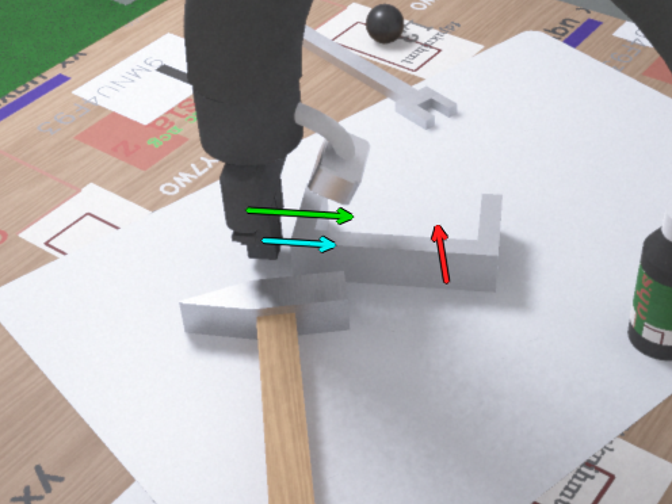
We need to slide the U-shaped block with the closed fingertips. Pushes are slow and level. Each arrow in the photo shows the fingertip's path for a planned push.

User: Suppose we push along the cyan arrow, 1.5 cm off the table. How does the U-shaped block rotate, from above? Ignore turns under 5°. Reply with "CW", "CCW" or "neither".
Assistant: neither
